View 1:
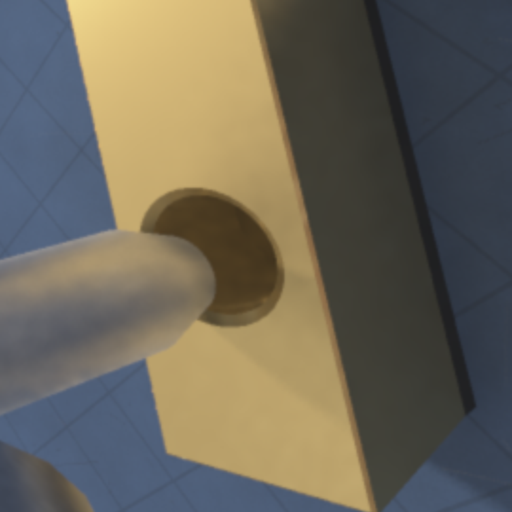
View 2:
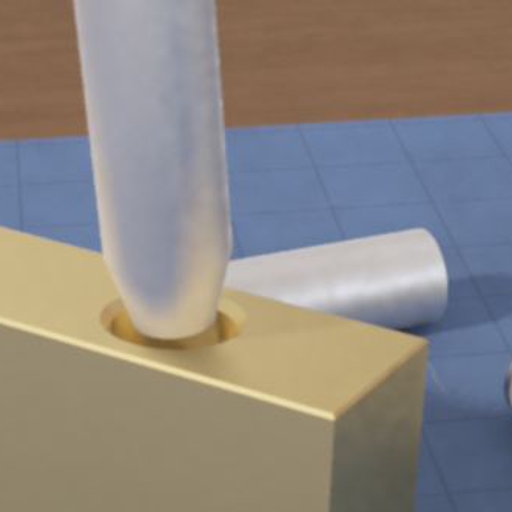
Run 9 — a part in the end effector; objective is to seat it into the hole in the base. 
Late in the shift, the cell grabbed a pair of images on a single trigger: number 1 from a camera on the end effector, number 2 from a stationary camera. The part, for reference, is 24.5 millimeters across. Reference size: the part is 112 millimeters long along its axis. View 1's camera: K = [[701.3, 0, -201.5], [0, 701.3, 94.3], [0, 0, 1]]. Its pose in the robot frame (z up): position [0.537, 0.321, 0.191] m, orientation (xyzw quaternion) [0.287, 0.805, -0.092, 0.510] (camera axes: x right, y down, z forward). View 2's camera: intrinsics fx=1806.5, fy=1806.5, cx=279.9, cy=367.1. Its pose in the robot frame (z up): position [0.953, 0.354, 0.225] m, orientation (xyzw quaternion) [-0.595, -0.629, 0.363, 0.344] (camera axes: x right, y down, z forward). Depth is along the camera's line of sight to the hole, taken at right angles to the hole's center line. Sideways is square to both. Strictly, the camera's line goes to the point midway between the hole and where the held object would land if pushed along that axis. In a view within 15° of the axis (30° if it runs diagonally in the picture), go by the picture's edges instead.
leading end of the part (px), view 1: (179, 274)
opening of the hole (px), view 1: (205, 256)
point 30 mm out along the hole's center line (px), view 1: (119, 298)
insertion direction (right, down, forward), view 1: [0.84, -0.13, 0.53]
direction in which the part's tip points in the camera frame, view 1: [0.90, -0.11, 0.42]
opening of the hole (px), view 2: (173, 318)
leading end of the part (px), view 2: (174, 317)
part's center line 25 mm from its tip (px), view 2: (163, 201)
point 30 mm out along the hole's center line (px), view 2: (176, 174)
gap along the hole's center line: 3 mm
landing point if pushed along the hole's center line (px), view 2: (174, 330)
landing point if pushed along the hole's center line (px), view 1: (186, 270)
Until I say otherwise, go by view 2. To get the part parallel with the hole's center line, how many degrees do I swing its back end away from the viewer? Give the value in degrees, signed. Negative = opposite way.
4.7
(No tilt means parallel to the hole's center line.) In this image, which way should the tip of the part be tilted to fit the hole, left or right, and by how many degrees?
Left, 5.5 degrees
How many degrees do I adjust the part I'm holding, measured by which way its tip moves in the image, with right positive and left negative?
-5.5°
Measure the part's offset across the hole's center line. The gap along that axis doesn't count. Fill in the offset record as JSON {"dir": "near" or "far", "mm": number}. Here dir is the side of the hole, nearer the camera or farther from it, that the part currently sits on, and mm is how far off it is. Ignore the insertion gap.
{"dir": "near", "mm": 6}
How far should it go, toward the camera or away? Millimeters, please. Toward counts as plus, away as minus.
-6 mm
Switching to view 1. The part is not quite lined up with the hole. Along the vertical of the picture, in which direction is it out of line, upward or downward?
Downward
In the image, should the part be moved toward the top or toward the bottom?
Top
